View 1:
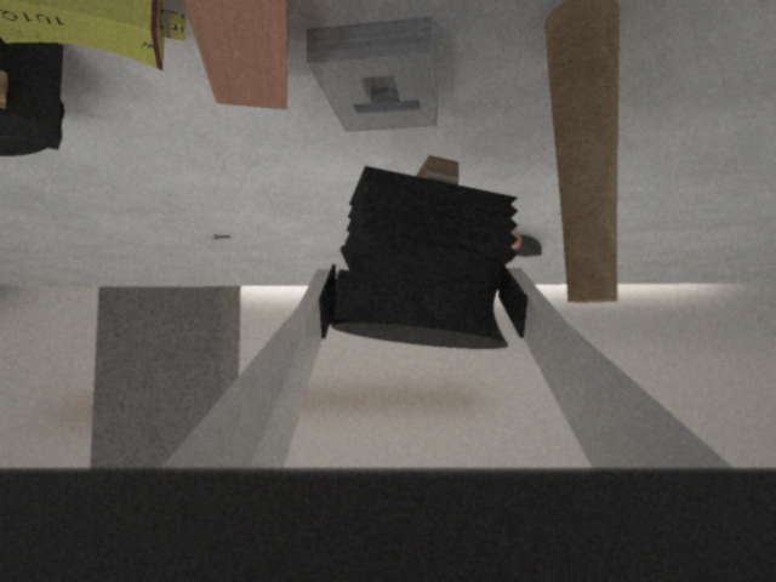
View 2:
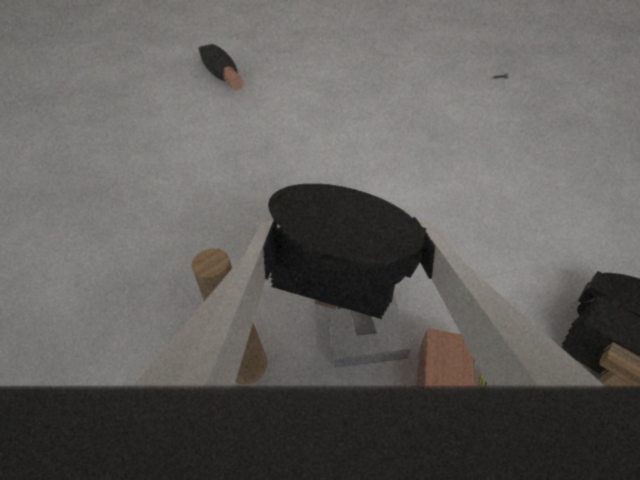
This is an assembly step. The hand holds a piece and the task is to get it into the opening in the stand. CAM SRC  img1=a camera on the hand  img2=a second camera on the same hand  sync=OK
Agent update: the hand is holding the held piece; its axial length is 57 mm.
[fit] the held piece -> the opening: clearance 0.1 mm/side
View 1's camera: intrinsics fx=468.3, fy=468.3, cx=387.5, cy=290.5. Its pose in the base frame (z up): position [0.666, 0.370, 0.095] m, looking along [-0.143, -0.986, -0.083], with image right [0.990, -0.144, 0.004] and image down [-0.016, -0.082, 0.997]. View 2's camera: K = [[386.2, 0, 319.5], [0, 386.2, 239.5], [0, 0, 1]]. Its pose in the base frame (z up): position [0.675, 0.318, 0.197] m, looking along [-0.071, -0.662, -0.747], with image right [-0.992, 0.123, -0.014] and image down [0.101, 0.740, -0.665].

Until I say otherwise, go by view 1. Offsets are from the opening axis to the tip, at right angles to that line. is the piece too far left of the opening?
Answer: no
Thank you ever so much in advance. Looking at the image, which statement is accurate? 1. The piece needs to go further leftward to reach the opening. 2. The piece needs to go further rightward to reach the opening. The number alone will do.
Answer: 1
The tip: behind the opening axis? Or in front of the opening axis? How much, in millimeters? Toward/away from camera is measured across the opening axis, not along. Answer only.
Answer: In front, 1 mm
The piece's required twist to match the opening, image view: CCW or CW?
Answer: CCW
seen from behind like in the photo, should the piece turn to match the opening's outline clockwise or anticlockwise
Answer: anticlockwise
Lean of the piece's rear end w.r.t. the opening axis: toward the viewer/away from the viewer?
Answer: Toward
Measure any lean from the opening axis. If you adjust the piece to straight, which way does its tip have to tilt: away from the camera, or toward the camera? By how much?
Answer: Toward the camera, 11 degrees
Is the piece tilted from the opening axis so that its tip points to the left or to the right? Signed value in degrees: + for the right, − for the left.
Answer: 4
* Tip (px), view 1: x=431, y=175
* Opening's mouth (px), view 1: x=383, y=96
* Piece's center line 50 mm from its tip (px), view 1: x=423, y=314
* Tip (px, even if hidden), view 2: x=331, y=284
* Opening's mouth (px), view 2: x=361, y=313
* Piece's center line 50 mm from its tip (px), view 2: x=343, y=230
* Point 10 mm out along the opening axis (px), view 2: x=362, y=304
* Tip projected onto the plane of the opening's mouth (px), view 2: x=331, y=316
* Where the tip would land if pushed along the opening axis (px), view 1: x=430, y=93
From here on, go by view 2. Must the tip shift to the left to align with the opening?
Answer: No
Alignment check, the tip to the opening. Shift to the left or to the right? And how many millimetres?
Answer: Right, 16 mm
